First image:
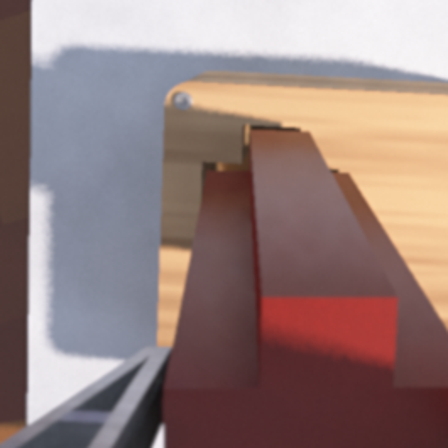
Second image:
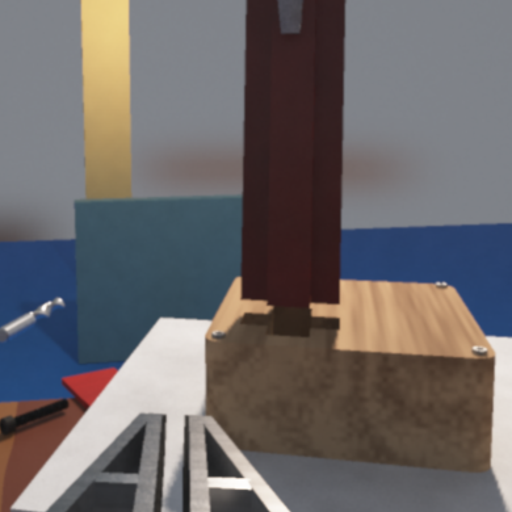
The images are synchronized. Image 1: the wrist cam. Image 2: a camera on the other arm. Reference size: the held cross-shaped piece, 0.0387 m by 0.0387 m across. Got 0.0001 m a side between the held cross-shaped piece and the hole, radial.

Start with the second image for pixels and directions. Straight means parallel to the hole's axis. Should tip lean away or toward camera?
away

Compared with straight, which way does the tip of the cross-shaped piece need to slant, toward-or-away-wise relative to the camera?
Away from the camera

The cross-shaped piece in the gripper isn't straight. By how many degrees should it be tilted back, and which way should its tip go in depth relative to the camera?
6.5°, tip away from the camera

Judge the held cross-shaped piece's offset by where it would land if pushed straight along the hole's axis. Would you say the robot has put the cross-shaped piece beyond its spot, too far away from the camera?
Yes

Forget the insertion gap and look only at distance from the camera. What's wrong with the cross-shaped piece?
Too far from the camera.
